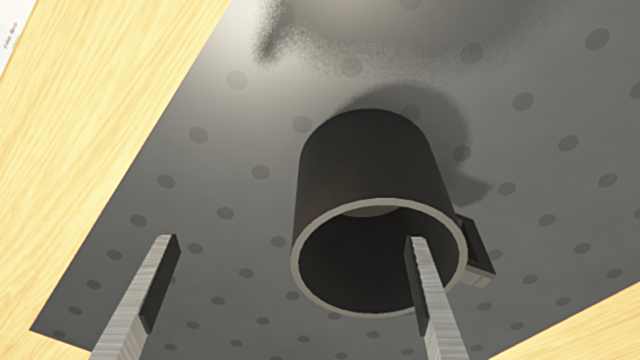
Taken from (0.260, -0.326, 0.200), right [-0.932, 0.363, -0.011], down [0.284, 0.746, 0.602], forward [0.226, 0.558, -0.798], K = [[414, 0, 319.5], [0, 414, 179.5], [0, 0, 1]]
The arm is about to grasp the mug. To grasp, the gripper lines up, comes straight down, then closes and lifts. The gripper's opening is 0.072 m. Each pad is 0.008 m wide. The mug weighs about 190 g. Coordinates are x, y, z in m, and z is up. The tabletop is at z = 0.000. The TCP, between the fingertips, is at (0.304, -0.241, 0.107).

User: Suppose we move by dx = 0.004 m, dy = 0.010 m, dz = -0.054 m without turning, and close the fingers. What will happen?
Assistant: A finger hits the mug on the way in.
